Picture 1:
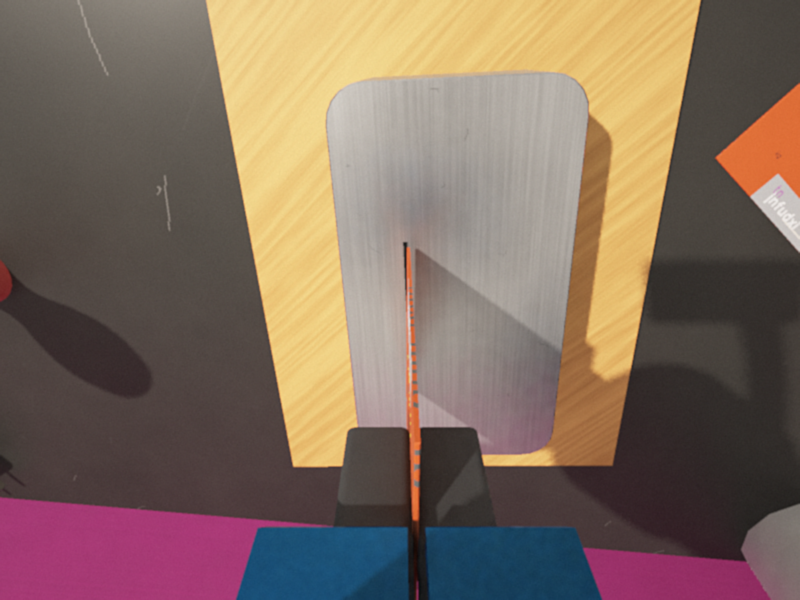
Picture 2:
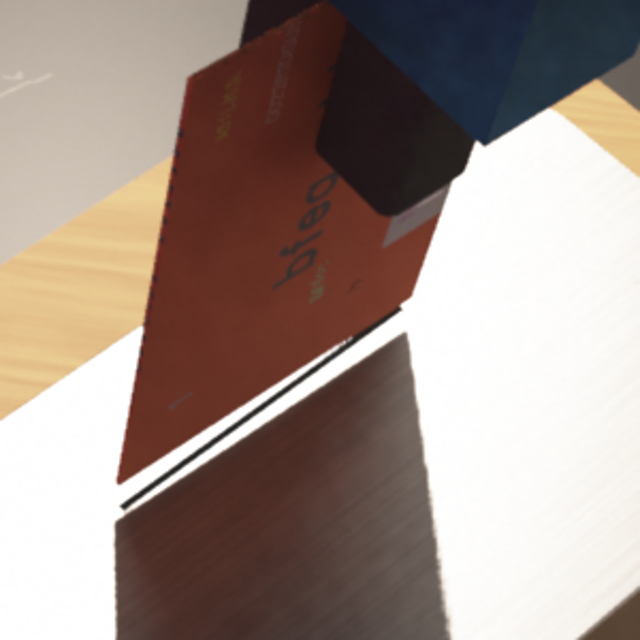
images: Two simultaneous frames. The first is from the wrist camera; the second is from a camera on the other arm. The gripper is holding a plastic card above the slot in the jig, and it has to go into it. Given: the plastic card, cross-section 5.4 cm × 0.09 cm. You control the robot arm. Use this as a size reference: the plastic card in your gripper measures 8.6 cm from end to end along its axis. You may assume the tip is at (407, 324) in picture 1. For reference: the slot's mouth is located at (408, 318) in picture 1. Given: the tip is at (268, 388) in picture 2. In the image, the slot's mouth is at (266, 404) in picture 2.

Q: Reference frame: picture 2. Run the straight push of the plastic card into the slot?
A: Not yet. Twist the plastic card 3° anticlockwise, as seen from its tail end. Then slide it straight in.
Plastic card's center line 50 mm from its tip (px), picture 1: (410, 425)
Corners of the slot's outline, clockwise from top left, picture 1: (403, 245), (407, 244), (413, 382), (409, 382)
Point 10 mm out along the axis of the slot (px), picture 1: (407, 333)
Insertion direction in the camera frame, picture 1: [0.04, -0.44, 0.90]
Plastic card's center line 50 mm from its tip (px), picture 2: (328, 171)
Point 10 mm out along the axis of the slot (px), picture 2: (274, 364)
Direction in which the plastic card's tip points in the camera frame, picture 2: [-0.05, 0.59, 0.81]
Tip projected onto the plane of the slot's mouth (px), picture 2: (265, 404)
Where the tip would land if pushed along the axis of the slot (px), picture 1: (408, 318)
